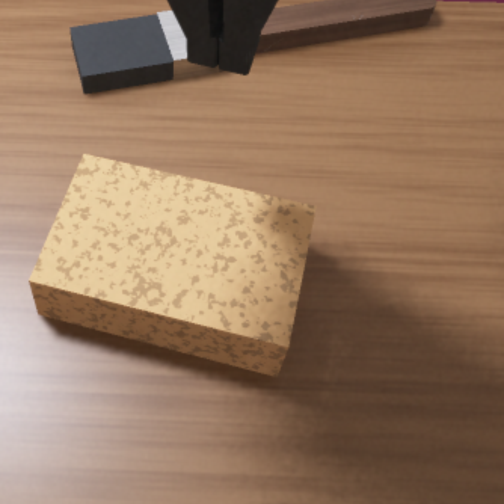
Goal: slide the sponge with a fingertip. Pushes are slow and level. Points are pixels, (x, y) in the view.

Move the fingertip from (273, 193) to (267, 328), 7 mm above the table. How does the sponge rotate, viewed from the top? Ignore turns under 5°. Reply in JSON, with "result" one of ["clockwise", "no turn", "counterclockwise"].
{"result": "clockwise"}
